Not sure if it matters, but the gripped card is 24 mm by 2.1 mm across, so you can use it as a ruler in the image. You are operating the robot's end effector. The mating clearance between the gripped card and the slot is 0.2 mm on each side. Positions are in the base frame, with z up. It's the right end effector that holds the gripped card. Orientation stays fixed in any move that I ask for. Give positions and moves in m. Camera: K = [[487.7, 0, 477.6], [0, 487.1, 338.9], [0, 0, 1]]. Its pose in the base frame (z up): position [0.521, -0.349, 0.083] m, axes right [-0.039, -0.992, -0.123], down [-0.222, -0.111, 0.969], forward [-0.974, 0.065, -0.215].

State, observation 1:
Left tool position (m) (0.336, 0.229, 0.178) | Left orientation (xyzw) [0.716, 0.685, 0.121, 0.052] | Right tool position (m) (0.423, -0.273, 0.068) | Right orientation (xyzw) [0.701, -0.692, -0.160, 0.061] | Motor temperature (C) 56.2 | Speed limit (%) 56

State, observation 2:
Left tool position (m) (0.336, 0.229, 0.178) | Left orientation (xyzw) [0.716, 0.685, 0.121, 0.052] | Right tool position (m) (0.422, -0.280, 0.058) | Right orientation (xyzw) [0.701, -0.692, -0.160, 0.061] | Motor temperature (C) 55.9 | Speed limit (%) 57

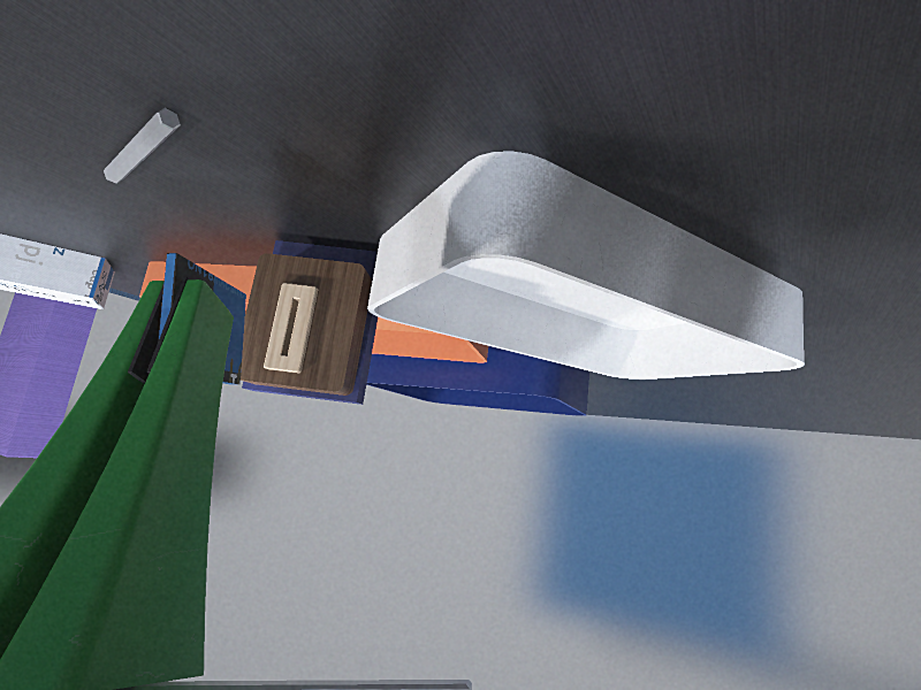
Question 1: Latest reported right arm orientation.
[0.701, -0.692, -0.160, 0.061]

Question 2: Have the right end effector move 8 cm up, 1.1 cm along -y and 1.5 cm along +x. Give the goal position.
(0.437, -0.291, 0.138)
